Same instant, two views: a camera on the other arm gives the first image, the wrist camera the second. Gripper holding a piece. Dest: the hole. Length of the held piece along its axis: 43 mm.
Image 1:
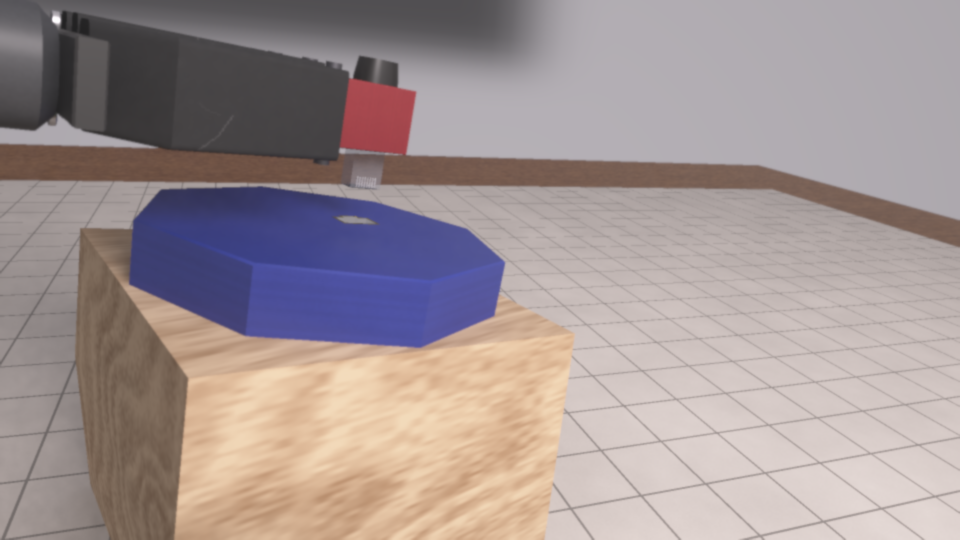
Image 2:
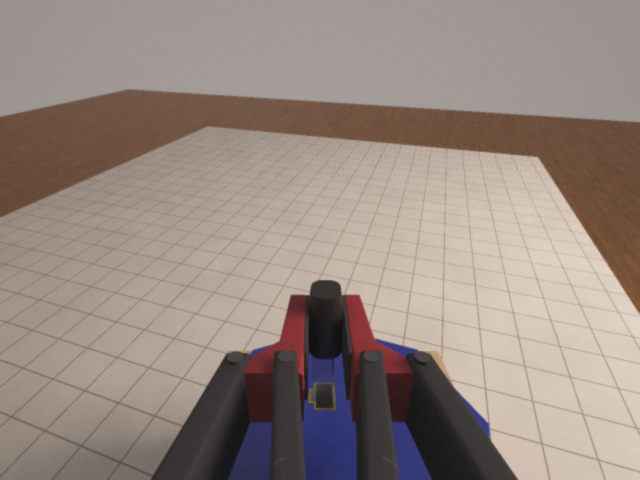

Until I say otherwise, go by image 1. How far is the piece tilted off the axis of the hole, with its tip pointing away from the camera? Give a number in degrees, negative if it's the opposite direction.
0

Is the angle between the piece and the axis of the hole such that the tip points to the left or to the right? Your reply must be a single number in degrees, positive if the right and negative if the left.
0

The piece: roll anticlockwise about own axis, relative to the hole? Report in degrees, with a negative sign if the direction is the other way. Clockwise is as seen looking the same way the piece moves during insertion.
0

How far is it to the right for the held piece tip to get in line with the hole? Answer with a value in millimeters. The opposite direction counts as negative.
0

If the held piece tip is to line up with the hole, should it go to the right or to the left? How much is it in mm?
0 mm
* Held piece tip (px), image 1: (360,186)
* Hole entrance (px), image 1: (356,220)
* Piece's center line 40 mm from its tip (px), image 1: (377,67)
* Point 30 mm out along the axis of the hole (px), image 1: (368,134)
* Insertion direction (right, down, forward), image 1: [-0.19, 0.95, 0.24]
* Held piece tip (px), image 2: (324,375)
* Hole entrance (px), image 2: (324,395)
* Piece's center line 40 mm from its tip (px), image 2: (325,294)
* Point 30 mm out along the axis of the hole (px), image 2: (325,341)
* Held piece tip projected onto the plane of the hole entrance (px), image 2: (324,396)
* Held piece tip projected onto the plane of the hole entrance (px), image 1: (355,220)

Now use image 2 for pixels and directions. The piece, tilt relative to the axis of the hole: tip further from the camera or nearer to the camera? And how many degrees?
0°
